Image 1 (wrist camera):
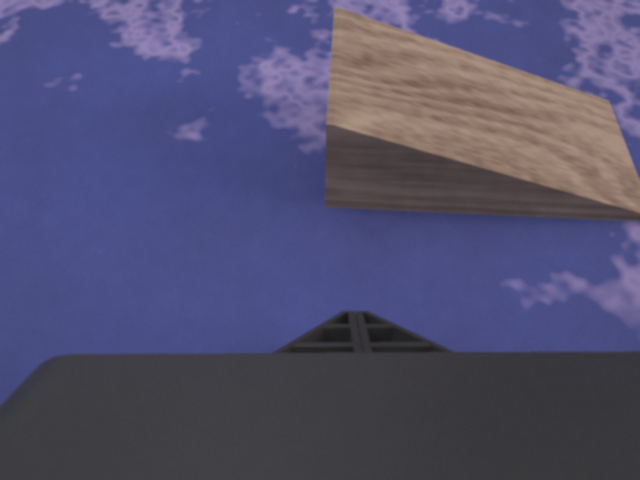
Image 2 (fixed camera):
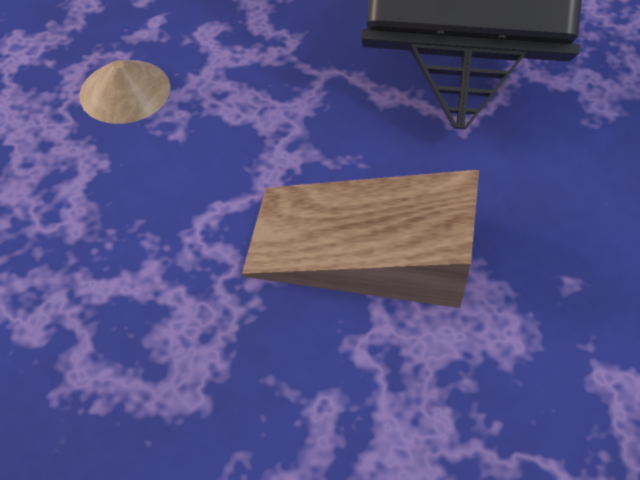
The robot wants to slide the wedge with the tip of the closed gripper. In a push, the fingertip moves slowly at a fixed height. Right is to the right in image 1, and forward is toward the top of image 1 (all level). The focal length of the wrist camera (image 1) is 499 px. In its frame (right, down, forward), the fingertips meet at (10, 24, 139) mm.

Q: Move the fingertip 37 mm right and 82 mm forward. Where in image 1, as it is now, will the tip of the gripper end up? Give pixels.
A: (447, 120)

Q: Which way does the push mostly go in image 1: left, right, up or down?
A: up

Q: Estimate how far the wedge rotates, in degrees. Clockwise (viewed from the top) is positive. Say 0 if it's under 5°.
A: 0

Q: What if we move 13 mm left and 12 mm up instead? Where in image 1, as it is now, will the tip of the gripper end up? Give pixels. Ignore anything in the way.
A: (307, 307)

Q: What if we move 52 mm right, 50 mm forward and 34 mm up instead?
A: (544, 107)
